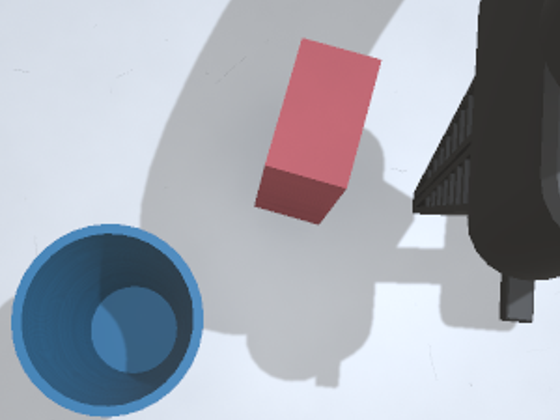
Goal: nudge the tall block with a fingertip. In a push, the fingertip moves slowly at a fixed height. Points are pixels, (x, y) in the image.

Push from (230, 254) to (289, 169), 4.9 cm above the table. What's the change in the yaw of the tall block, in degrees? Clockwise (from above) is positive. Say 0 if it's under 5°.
0
